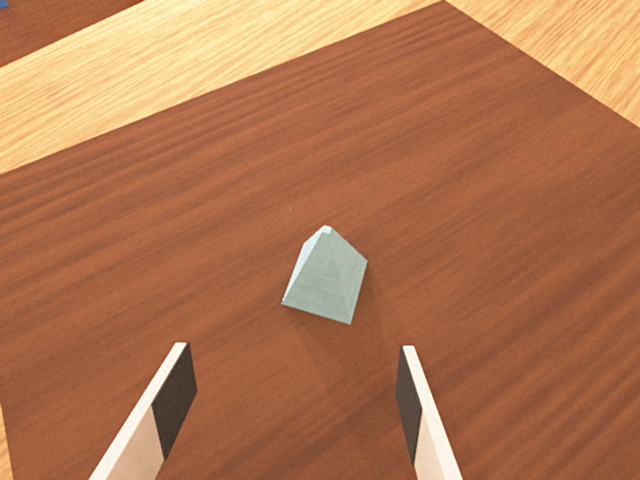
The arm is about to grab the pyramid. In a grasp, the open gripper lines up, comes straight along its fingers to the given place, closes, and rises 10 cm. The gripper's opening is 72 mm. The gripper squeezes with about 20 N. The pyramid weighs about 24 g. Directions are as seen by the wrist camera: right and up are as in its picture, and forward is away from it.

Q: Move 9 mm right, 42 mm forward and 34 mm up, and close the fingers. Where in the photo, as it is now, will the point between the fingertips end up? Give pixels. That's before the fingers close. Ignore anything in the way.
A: (319, 263)

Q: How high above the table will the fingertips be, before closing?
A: 21 mm

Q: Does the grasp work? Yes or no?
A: Yes
